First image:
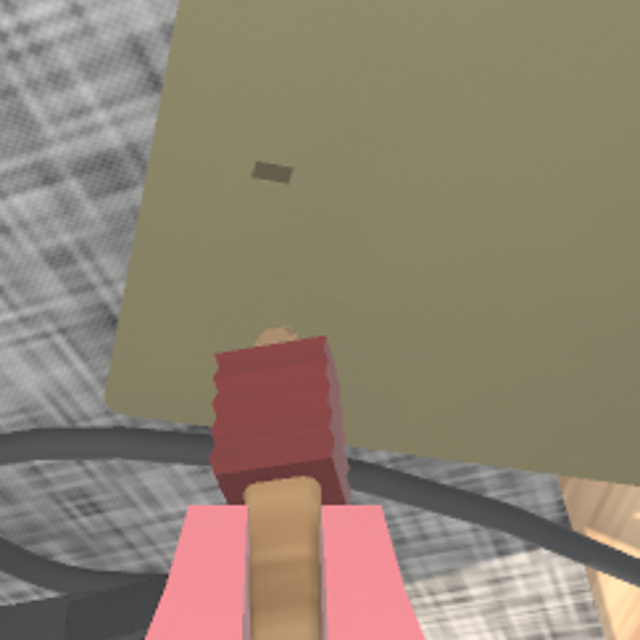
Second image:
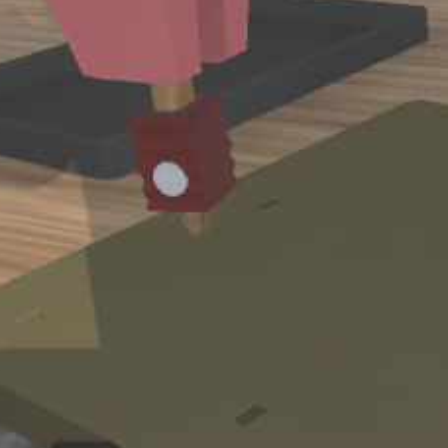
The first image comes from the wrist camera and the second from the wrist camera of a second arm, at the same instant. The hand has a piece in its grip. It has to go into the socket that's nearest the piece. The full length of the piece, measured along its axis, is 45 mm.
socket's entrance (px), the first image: [272, 174]
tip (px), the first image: [278, 332]
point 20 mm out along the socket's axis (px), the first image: [271, 287]
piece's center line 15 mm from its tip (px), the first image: [281, 464]
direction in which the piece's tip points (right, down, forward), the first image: [-0.03, -0.59, 0.81]
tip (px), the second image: [201, 231]
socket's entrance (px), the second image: [250, 413]
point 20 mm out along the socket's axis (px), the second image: [228, 295]
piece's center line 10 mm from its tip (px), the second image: [186, 161]
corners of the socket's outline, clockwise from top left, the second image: [232, 418], [255, 403], [269, 408], [245, 424]
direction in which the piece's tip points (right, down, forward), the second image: [0.06, 0.86, 0.50]
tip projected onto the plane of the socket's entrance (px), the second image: [236, 407]
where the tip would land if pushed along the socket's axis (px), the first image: [278, 155]

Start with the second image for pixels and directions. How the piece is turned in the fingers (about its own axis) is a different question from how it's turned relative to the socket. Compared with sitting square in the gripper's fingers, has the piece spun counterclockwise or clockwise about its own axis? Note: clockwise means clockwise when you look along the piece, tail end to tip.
counterclockwise

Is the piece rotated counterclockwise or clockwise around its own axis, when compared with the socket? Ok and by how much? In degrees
26 deg counterclockwise

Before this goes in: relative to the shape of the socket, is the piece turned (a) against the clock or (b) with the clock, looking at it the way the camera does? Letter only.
a

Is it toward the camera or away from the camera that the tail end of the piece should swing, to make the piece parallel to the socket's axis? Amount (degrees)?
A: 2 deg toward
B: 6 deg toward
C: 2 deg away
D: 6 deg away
A

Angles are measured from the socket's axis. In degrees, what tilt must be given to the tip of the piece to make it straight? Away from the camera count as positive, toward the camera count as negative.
+2°

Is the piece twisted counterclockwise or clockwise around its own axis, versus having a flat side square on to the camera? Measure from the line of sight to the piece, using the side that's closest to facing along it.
clockwise

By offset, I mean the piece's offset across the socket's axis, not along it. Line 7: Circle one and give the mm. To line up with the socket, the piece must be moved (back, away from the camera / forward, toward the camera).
Forward, toward the camera, 2.6 mm

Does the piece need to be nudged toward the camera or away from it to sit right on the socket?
Toward it

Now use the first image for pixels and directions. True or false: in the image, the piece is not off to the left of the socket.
True

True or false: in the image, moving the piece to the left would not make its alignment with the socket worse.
True
